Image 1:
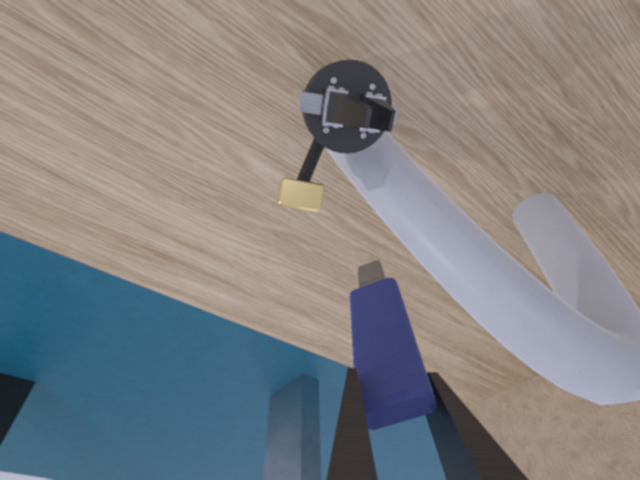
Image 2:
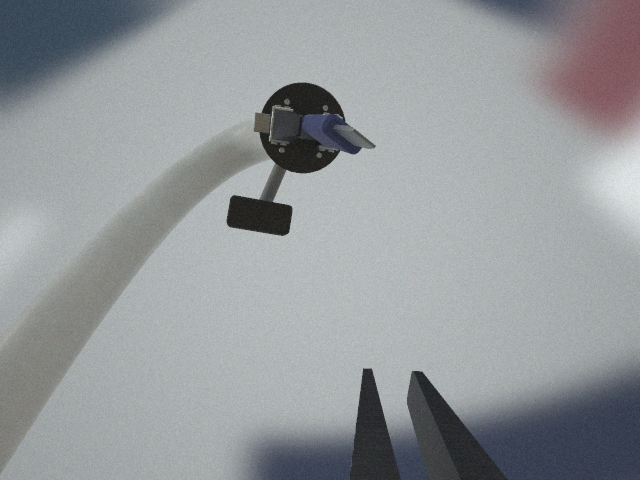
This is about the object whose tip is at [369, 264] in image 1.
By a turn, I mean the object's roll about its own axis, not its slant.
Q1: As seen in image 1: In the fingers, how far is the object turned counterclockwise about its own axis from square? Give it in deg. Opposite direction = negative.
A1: +28
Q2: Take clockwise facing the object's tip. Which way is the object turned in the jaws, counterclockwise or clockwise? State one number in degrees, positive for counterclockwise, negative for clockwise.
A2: -28
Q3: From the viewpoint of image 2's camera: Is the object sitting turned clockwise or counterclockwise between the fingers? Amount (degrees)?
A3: Clockwise, 28 deg
